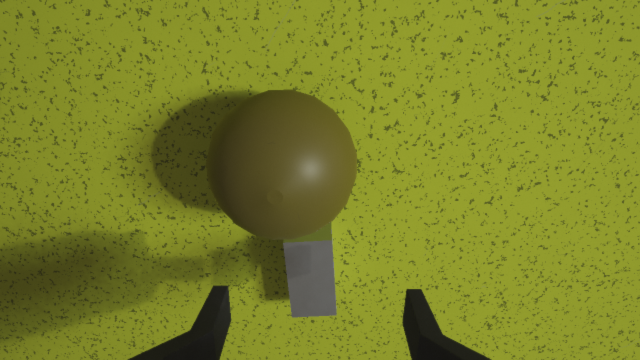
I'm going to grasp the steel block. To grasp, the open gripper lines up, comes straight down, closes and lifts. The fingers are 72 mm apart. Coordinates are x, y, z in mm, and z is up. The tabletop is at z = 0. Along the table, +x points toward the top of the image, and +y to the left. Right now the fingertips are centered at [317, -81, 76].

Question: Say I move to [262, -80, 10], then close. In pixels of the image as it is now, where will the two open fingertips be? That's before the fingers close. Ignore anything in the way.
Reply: [258, 301] and [374, 303]

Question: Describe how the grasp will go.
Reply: It's held firmly, and lifts cleanly.
